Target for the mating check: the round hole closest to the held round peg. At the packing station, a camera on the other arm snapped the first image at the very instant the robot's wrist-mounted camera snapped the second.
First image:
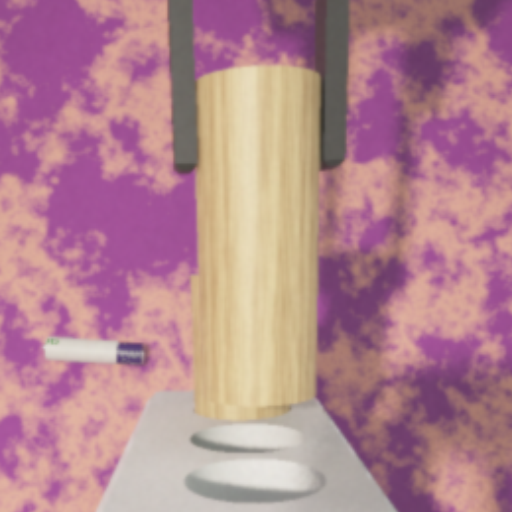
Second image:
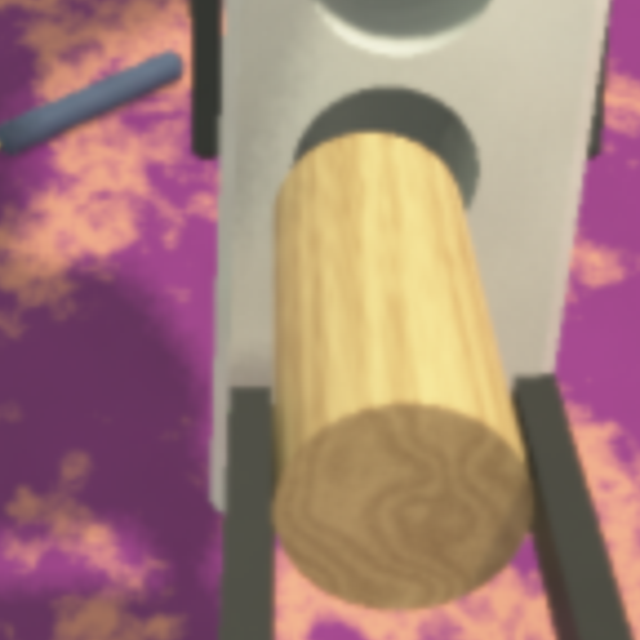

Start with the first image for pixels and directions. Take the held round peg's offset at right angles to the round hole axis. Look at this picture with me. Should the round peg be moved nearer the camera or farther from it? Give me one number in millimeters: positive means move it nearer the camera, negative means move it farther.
+2.8 mm
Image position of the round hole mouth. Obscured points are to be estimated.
x=247, y=437
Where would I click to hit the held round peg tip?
x=258, y=394
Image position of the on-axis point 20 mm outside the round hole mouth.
x=246, y=348
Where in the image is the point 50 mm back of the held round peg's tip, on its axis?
x=257, y=153
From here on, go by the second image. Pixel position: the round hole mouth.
x=385, y=174
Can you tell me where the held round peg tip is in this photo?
x=367, y=220
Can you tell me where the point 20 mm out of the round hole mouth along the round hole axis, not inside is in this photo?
x=395, y=241
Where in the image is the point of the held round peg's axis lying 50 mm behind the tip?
x=393, y=434
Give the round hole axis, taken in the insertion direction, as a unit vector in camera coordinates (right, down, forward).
[0.00, -0.48, 0.88]
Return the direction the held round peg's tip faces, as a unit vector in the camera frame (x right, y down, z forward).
[0.00, -0.48, 0.88]
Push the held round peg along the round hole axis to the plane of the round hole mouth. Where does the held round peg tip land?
x=363, y=190
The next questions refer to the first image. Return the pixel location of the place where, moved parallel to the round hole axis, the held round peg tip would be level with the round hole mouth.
x=259, y=434
